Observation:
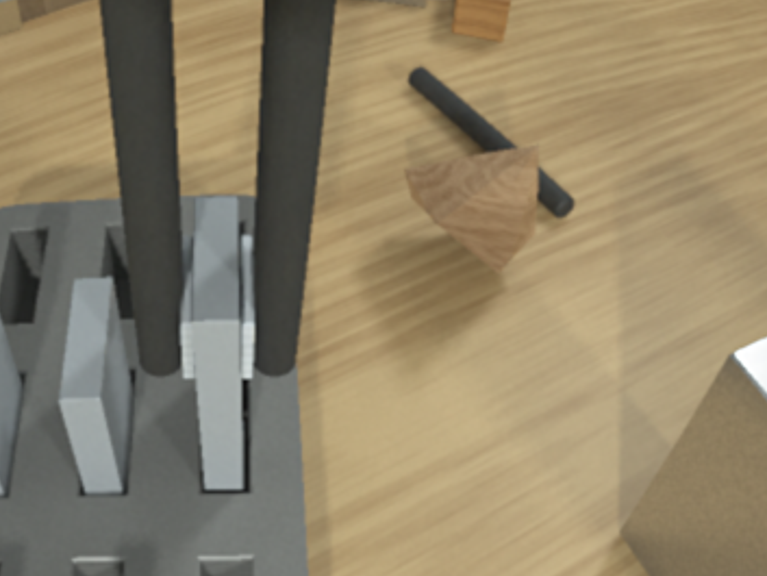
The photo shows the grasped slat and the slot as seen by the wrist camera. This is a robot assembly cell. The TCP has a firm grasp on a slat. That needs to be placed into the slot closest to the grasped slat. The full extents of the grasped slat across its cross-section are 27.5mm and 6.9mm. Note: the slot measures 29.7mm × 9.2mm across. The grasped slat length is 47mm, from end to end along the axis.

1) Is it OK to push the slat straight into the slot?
Yes. It's lined up and straight, so push it straight in.
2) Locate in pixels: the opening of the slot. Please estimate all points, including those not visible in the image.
[225, 426]
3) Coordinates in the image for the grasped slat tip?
[223, 428]
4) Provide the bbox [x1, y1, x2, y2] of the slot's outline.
[200, 365, 250, 492]
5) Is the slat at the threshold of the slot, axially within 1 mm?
Yes
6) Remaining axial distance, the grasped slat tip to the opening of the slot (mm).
0.2 mm
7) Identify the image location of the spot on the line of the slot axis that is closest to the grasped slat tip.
[225, 425]
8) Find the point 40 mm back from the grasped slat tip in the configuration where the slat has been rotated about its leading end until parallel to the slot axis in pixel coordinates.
[216, 284]
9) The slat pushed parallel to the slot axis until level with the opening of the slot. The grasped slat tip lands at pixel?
[223, 428]
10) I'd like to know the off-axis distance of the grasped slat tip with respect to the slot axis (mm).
0.6 mm
